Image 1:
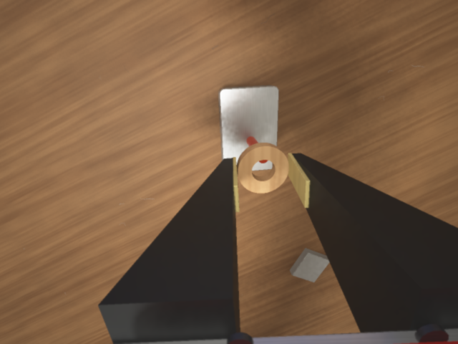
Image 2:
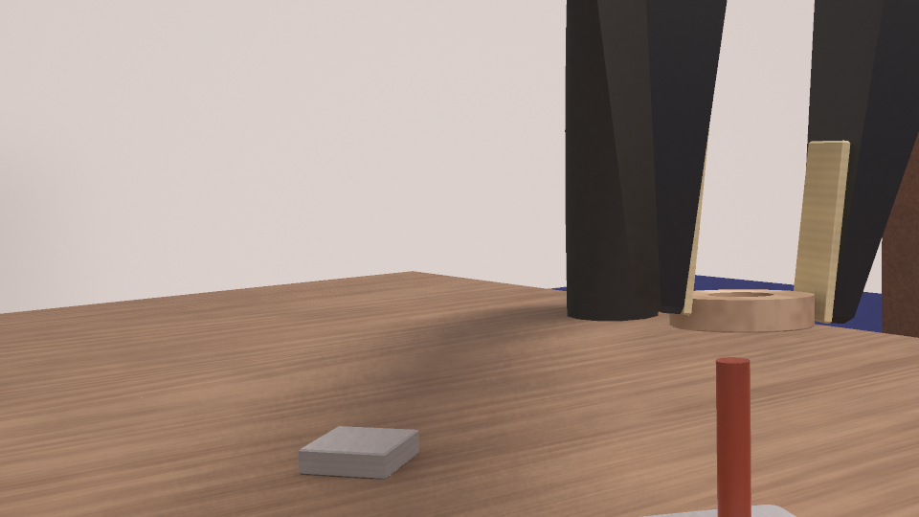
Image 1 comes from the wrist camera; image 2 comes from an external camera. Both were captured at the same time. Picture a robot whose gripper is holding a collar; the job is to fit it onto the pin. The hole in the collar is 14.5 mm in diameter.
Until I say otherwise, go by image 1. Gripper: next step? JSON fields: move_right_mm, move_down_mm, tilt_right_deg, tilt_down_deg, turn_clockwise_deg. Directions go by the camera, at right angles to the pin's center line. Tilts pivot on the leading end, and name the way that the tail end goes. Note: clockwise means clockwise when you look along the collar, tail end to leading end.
{"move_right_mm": 3.1, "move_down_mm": -2.7, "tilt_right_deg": 1, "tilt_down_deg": -3, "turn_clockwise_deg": 0}
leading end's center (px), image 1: (261, 166)
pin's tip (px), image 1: (263, 158)
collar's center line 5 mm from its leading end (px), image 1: (262, 169)
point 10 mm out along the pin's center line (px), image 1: (267, 163)
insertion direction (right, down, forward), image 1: [-0.11, -0.38, 0.92]
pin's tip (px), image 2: (732, 360)
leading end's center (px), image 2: (741, 325)
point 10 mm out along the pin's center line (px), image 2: (732, 315)
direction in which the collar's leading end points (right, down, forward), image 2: [0.02, 1.00, 0.04]
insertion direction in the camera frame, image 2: [0.03, 0.99, 0.10]
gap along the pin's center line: 7.3 mm
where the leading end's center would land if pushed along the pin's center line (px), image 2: (741, 357)
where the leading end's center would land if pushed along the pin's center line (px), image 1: (258, 162)
